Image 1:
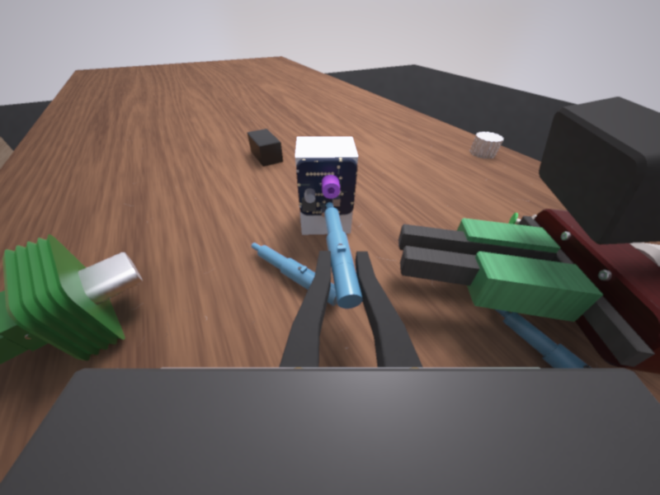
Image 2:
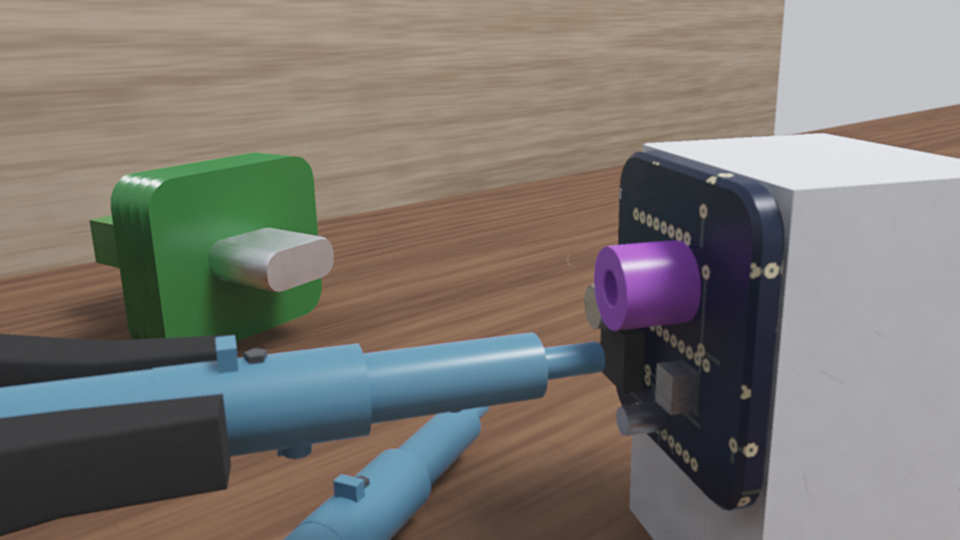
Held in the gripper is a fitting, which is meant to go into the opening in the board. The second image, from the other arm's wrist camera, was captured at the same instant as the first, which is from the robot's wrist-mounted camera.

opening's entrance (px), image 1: (331, 190)
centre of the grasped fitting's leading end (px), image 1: (329, 205)
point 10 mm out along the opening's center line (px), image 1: (332, 199)
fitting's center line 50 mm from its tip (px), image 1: (340, 257)
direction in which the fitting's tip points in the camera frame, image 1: [-0.12, -0.69, 0.71]
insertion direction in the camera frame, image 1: [-0.05, -0.70, 0.71]
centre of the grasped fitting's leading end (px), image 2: (598, 356)
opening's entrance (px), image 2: (609, 288)
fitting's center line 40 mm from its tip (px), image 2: (318, 395)
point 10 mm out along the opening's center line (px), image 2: (541, 295)
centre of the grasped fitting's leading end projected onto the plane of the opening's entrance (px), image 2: (605, 355)
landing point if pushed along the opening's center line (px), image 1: (329, 204)

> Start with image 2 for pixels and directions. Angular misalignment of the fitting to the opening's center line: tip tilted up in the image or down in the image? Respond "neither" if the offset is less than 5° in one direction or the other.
neither

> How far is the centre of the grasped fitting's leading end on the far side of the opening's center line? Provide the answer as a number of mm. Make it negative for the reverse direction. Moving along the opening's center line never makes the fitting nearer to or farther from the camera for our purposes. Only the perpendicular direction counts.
+4.8

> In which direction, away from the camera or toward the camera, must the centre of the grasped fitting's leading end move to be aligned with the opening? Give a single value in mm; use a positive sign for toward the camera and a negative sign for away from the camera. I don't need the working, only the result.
+4.8

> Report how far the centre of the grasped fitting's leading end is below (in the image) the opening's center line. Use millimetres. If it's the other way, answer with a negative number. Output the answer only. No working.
+9.4

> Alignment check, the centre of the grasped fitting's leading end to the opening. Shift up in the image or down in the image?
up

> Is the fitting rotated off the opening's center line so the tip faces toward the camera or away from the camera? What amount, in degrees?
away, 4°

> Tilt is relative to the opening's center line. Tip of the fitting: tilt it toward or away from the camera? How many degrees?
Toward, 4°

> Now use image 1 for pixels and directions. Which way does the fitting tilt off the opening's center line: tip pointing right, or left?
left

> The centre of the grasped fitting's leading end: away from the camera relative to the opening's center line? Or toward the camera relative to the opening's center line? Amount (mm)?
away, 10.4 mm
